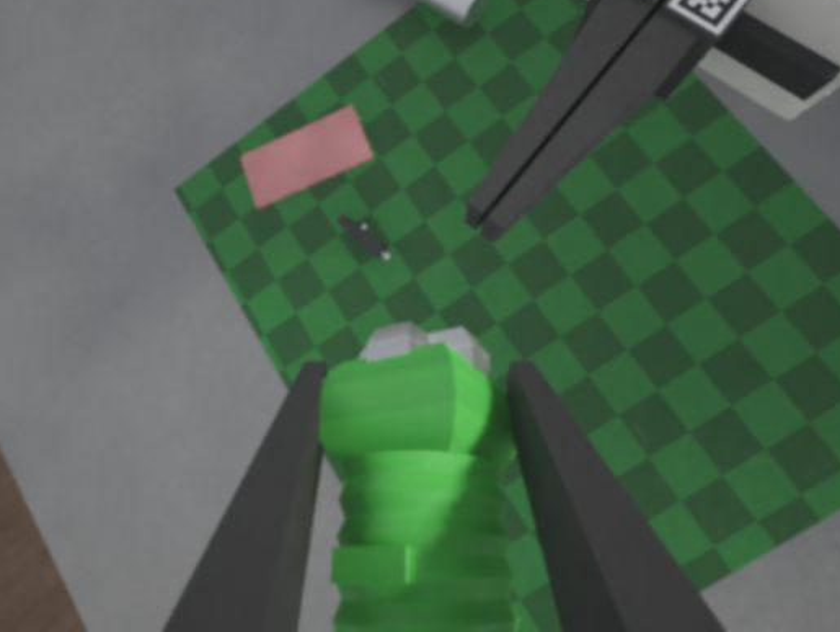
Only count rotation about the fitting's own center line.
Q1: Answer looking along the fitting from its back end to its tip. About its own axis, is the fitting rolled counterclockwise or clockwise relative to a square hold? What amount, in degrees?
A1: Counterclockwise, 30.0°
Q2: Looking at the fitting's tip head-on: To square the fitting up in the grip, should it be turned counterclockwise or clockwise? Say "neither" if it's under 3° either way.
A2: Counterclockwise
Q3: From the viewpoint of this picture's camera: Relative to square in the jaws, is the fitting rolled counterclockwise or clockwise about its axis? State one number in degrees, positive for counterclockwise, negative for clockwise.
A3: 30.0
